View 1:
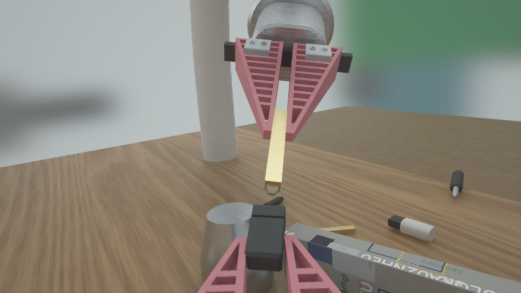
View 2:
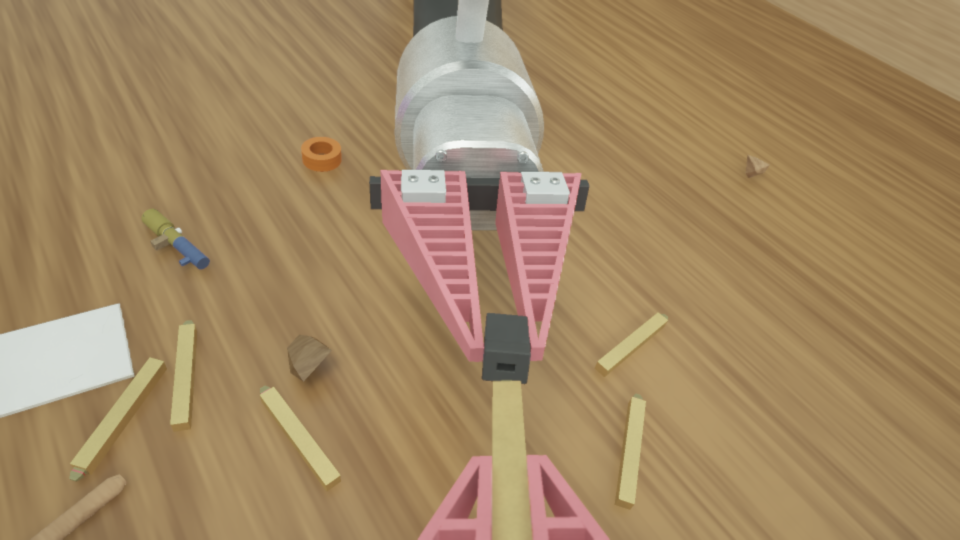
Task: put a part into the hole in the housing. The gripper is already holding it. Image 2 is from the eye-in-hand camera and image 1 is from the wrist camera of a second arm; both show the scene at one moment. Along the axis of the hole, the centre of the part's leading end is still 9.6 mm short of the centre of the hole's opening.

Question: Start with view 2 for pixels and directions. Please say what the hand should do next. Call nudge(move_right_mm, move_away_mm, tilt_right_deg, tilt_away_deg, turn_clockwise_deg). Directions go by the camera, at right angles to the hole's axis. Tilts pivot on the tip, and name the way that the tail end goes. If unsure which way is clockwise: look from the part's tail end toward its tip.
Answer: nudge(-0.2, 1.5, -1, 3, 7)

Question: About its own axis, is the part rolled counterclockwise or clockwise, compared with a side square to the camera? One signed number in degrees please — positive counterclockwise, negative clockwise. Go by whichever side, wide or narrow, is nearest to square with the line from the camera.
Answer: 0
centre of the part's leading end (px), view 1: (271, 194)
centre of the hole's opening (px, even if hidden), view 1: (269, 213)
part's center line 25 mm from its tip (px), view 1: (275, 156)
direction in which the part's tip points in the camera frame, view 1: [-0.11, 0.64, -0.76]
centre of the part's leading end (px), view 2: (506, 382)
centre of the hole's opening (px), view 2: (506, 367)
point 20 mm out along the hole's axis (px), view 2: (506, 410)
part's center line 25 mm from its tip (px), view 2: (508, 439)
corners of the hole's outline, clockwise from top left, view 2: (497, 363), (515, 365), (514, 372), (496, 370)
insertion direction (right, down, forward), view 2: [0.04, -0.40, 0.91]
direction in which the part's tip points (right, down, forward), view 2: [0.03, -0.36, 0.93]
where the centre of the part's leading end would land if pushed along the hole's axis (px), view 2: (506, 363)
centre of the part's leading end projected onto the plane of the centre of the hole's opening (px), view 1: (269, 210)

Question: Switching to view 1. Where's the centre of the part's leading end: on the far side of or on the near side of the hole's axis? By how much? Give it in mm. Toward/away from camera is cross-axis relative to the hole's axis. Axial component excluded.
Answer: 1.5 mm to the near side

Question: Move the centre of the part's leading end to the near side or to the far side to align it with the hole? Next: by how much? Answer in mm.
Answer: 1.5 mm to the far side
